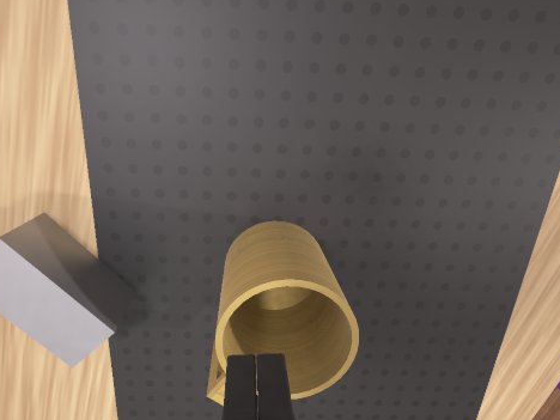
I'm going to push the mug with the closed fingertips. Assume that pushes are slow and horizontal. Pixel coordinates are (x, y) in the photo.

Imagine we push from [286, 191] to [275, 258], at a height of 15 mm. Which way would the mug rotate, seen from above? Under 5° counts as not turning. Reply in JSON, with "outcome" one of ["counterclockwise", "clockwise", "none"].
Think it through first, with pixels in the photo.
In the photo, it goes mostly down.
The center of mass is at [272, 301]. Projected to the push's height, it's at [270, 284].
The push's line passes through the center of mass.
Pushing down, through the center of mass, slides it with almost no turn.
Answer: {"outcome": "none"}
